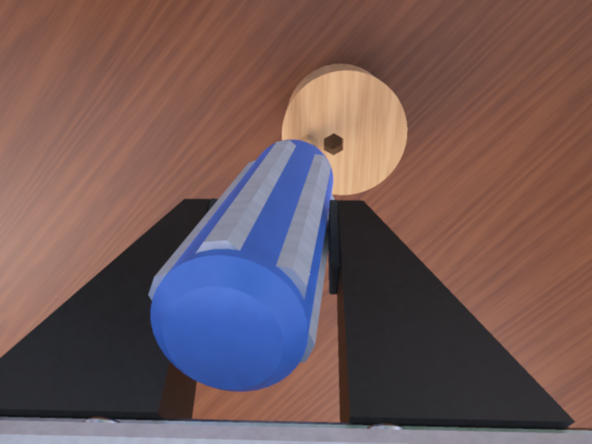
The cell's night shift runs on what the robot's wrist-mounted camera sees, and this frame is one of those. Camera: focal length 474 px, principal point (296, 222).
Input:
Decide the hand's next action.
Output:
Swing the gripped driver's rear end 5.3° right, pivoting on its leading end. Move the gripped driver 9.3 mm right. Then push it straight in.
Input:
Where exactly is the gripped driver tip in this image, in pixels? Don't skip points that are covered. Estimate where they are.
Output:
(308, 144)
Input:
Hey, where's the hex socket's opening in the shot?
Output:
(333, 144)
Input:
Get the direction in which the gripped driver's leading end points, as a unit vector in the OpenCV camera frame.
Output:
[0.12, -0.37, 0.92]
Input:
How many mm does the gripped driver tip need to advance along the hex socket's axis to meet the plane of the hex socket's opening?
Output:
Hard to tell when looking along the axis: about 0 to 5 mm. A look from the side would help.
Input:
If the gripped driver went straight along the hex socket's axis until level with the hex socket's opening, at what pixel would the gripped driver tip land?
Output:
(308, 144)
